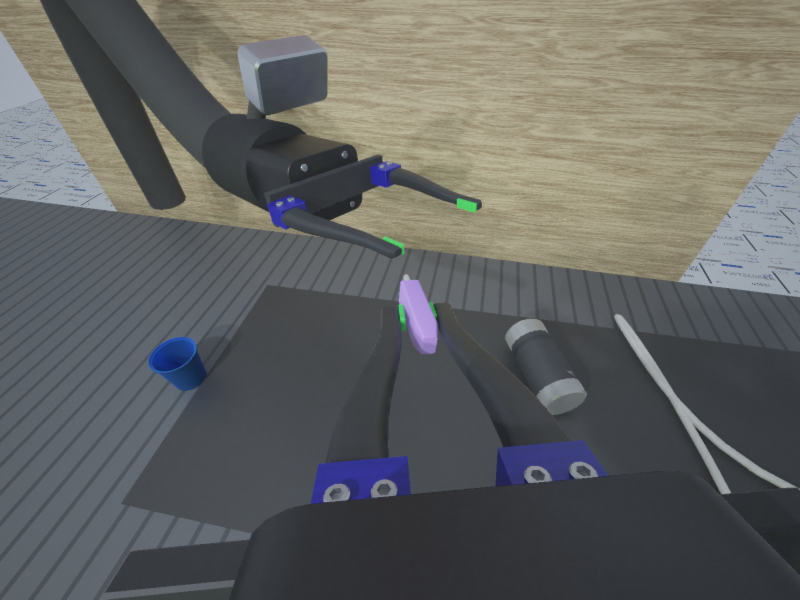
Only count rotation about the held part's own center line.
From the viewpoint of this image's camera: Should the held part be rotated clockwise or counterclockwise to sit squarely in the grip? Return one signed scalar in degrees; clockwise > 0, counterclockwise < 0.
-6
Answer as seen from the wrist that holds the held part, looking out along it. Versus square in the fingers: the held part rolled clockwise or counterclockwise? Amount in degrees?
Clockwise, 6°
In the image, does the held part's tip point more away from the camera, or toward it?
Away
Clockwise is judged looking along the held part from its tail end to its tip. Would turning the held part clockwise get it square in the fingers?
No
